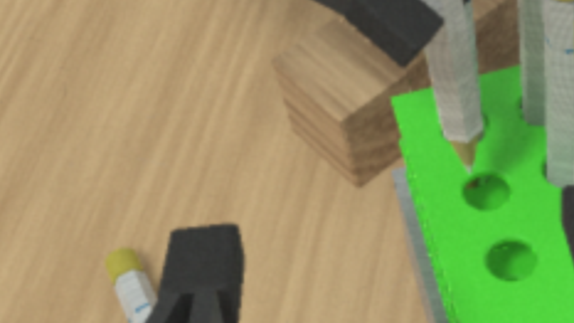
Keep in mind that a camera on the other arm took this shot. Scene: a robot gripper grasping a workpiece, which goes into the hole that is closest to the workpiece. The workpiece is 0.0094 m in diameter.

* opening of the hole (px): (486, 188)
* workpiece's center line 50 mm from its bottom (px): (442, 26)
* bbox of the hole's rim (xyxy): [463, 169, 510, 208]
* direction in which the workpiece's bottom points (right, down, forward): [0.06, 0.61, 0.79]
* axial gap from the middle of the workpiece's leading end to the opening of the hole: 10.6 mm
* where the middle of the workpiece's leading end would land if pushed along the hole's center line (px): (473, 199)
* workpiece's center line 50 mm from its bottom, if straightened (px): (452, 14)
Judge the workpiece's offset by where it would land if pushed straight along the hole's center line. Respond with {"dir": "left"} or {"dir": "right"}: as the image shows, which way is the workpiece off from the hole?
{"dir": "left"}
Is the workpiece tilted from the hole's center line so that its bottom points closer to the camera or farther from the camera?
farther
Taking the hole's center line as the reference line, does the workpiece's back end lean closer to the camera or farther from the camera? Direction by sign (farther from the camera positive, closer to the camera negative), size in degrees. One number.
-3
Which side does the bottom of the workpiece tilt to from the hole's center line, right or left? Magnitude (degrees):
right, 2°
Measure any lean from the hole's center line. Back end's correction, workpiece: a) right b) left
a
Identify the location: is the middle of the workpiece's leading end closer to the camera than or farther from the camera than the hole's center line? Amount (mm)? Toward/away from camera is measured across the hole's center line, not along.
closer, 2.6 mm
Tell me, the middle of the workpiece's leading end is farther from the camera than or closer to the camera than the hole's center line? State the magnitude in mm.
closer, 2.6 mm
